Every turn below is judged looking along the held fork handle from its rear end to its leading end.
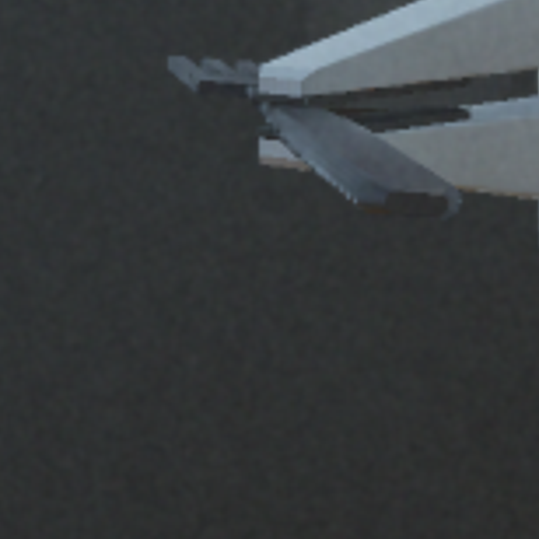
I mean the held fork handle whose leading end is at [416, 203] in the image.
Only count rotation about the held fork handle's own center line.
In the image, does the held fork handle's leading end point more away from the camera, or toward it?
Toward
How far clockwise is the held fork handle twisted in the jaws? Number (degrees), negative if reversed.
-5
